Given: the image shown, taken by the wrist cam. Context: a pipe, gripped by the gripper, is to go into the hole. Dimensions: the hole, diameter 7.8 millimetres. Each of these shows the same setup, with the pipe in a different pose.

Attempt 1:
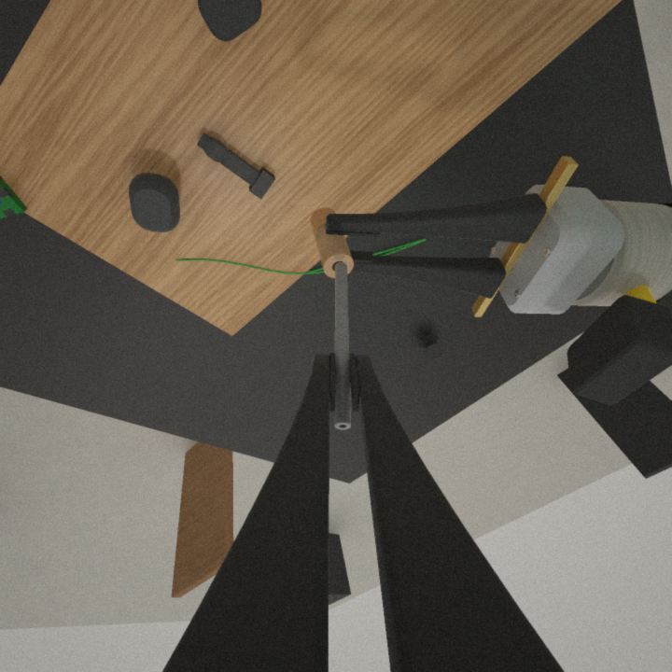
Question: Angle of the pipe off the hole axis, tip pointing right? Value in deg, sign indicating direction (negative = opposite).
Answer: +11

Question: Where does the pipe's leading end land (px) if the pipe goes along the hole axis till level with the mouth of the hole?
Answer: (338, 258)

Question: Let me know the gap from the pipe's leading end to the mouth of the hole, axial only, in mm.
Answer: 7.1

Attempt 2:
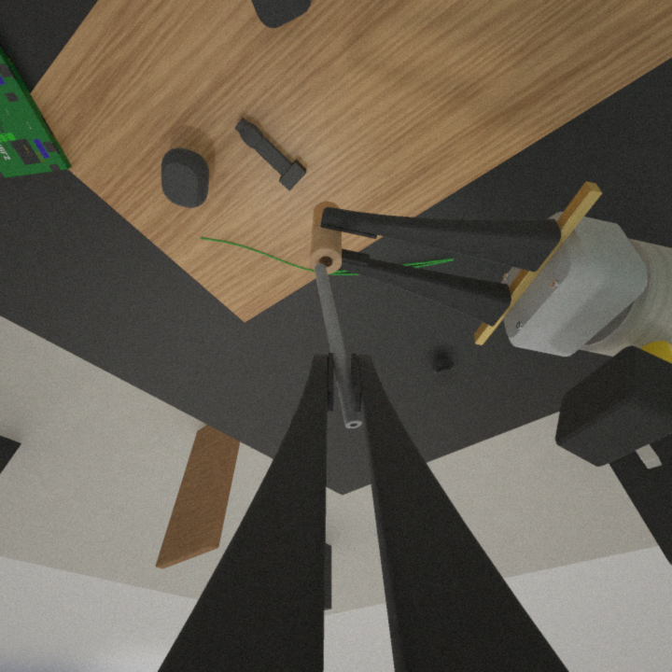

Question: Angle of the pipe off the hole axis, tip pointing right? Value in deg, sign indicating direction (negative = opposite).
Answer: -10

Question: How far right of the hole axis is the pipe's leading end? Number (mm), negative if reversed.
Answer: -2.9

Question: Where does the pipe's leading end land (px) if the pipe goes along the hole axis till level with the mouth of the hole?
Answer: (320, 264)

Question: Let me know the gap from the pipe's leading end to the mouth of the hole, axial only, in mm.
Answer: 3.2

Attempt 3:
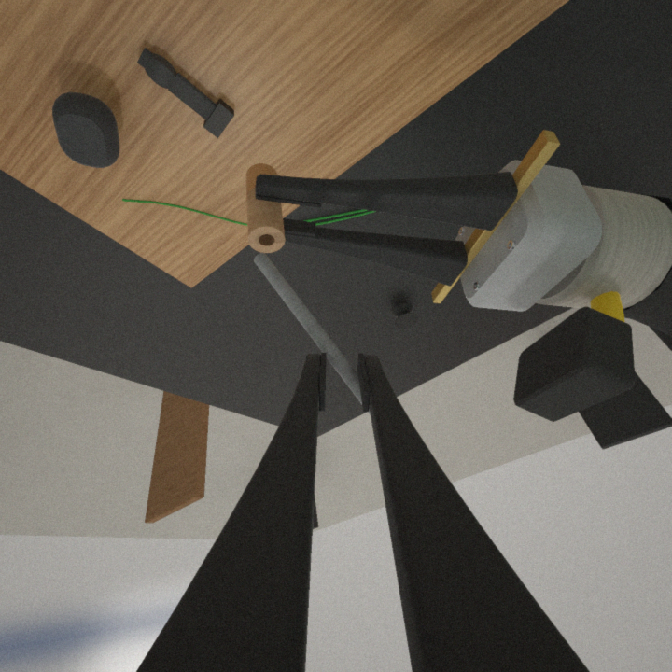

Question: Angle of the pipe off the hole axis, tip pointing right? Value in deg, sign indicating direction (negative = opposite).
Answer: -30

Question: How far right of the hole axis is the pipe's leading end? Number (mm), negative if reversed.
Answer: -3.9

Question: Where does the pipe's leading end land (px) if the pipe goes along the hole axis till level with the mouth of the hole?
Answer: (258, 243)

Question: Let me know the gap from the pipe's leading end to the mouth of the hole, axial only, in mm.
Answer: 9.3

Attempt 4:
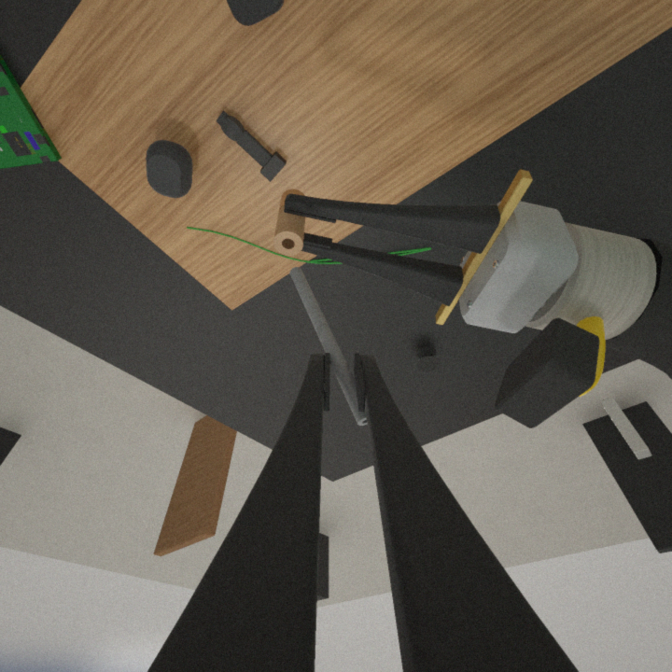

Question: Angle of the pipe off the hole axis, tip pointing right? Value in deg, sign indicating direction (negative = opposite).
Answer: -21

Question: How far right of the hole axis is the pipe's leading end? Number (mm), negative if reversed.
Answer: +6.1

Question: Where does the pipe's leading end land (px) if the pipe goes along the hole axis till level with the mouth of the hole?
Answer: (299, 238)

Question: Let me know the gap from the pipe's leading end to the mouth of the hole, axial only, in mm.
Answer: 29.4

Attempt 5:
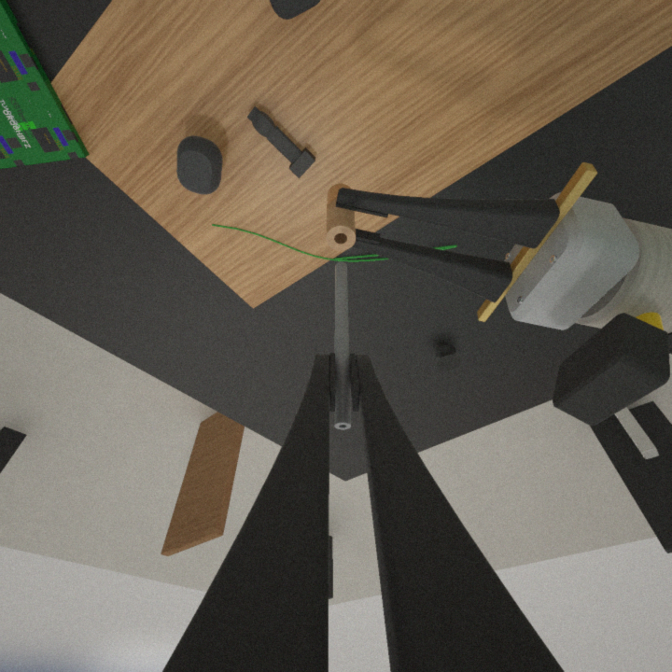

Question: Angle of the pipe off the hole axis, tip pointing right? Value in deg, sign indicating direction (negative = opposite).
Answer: 0

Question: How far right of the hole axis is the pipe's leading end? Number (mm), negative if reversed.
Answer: 0.0

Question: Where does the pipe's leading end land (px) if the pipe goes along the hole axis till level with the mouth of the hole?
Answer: (340, 238)

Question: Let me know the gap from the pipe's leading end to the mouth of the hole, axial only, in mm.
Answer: 25.0

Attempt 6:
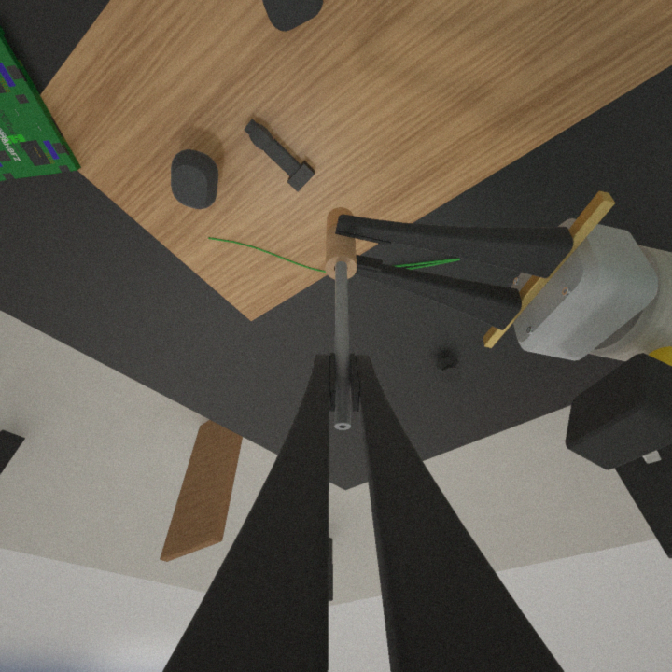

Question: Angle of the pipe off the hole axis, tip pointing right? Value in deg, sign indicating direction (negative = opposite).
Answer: 0

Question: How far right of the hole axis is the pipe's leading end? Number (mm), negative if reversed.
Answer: +0.2

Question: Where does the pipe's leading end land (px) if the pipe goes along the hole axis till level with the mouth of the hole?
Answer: (341, 263)

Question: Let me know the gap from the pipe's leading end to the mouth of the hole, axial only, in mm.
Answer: 2.0

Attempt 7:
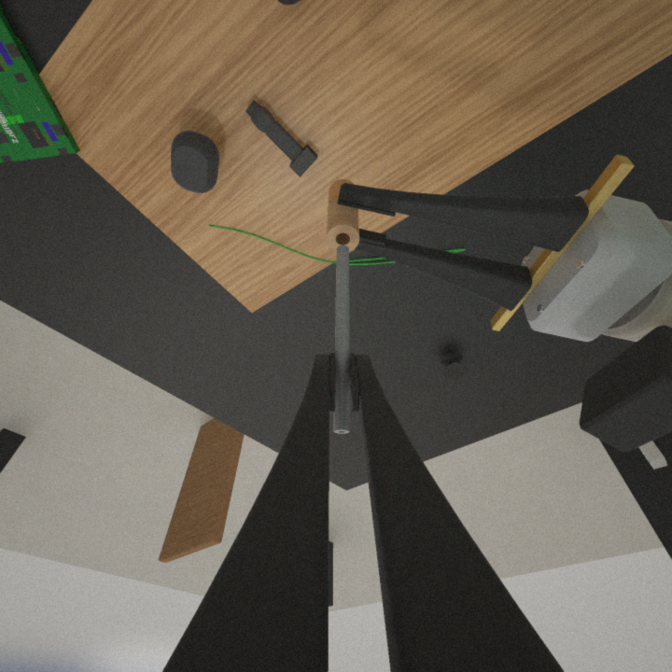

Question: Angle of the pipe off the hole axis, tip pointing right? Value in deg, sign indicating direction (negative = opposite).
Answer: 0

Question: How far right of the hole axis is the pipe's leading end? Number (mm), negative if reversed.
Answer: 0.0

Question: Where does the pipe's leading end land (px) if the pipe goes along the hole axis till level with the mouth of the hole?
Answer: (342, 239)

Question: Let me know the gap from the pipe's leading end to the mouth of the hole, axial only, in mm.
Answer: 8.6

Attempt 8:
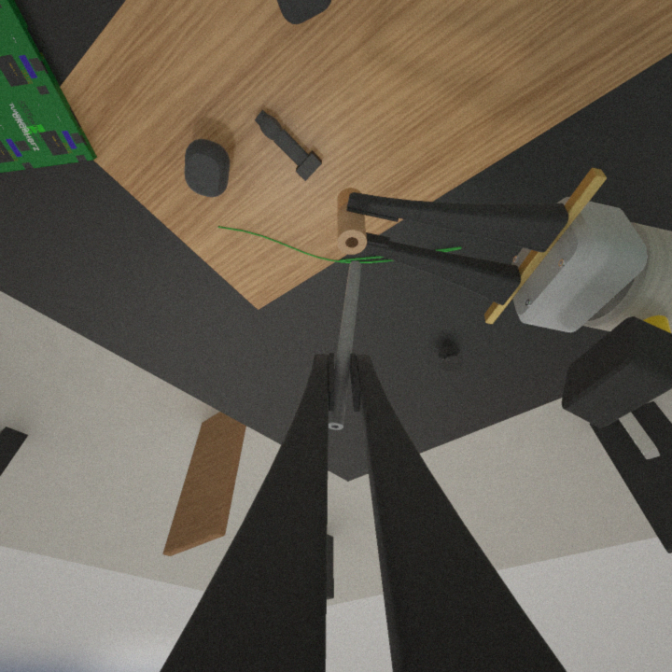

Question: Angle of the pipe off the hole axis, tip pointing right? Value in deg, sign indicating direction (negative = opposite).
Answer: +7

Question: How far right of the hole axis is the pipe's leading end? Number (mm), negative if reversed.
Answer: +1.5

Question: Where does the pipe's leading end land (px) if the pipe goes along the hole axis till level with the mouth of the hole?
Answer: (354, 236)

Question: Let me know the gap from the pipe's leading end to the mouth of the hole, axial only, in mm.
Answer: 25.8
